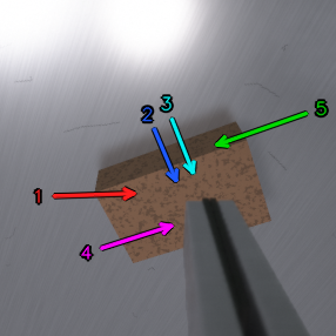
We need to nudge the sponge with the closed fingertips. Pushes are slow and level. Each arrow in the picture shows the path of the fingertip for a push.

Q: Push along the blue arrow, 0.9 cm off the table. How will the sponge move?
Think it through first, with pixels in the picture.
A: The push goes from (154, 129) to (176, 180).
In the picture, it goes mostly down.
The center of mass is at (182, 194).
The push's line passes through the center of mass.
Pushing down, through the center of mass, slides it with almost no turn.
Answer: It slides along with almost no turn.
